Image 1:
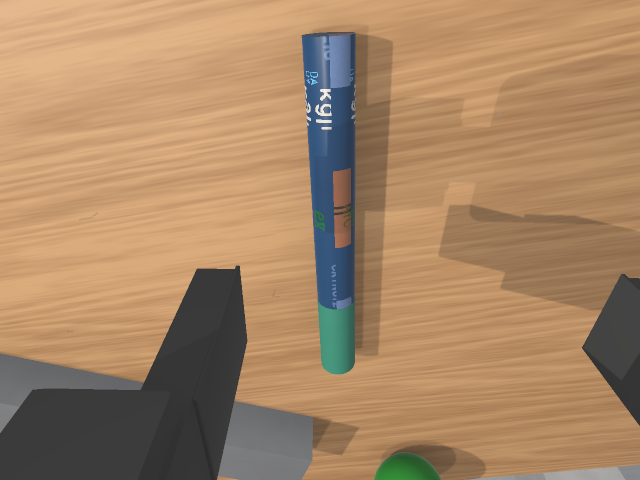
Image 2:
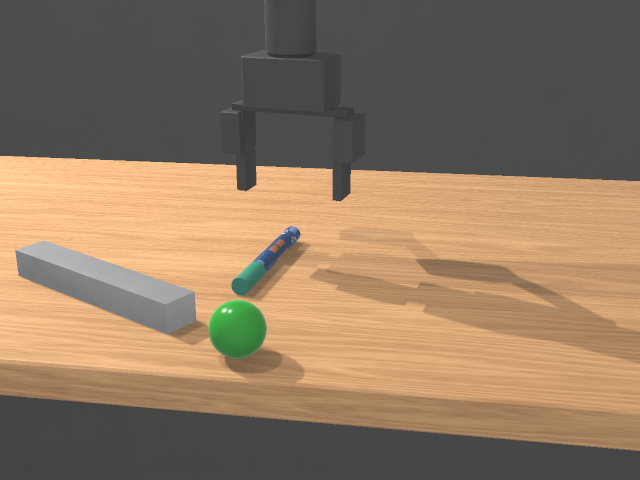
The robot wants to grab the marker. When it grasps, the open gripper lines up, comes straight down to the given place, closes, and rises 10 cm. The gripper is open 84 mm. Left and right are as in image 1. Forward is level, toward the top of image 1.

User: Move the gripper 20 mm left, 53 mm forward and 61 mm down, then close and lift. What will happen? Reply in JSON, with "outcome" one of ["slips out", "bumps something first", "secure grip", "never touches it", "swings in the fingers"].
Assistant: {"outcome": "secure grip"}

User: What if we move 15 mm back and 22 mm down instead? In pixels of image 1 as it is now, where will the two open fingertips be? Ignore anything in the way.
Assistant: [261, 295] and [537, 301]

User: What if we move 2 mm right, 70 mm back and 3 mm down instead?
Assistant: [272, 458] and [520, 463]
